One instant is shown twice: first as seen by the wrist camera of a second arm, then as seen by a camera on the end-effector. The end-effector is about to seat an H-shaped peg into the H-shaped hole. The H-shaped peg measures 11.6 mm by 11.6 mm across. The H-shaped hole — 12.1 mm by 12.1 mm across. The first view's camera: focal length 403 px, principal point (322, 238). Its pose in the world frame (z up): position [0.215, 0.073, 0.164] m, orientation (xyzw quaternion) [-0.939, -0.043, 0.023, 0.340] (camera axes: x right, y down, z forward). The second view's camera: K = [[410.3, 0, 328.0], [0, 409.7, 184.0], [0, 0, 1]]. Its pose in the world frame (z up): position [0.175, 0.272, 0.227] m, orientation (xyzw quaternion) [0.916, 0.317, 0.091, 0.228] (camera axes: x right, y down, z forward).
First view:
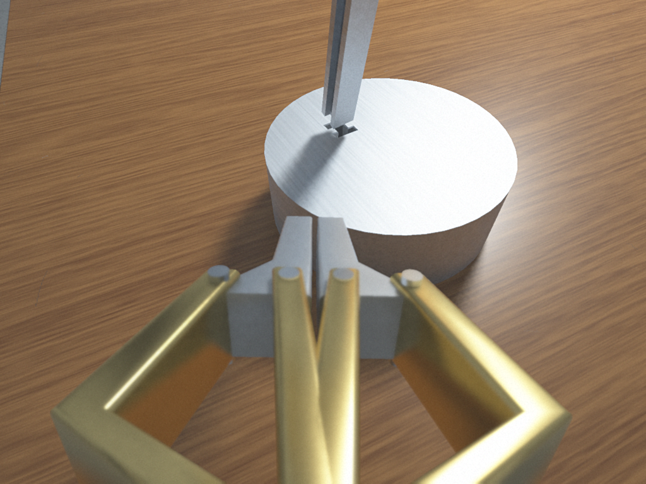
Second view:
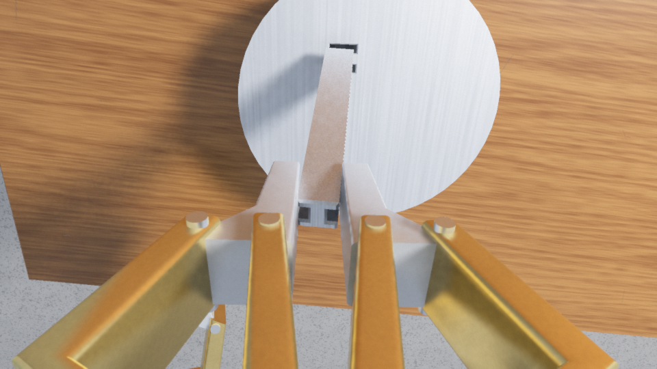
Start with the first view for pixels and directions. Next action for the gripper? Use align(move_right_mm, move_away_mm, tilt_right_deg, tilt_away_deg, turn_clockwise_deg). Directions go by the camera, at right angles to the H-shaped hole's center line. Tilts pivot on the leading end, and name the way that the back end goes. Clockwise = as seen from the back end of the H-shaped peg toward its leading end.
align(1.8, 0.5, -5, 18, 0)
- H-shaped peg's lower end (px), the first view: (337, 117)
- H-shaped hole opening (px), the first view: (340, 127)
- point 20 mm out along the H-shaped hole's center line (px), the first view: (341, 91)
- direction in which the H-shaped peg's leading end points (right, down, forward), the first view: [-0.06, 0.36, 0.93]
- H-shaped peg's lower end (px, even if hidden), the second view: (339, 60)
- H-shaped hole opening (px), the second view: (342, 58)
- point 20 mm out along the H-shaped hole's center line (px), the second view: (345, 69)
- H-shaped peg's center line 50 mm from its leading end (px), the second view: (328, 134)
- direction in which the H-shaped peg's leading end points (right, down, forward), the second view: [0.09, -0.72, 0.69]
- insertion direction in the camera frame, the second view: [-0.02, -0.47, 0.88]
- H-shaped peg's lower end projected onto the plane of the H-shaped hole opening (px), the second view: (338, 57)
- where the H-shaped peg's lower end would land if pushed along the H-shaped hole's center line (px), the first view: (337, 128)
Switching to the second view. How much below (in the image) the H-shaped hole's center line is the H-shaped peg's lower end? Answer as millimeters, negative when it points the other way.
-0.6
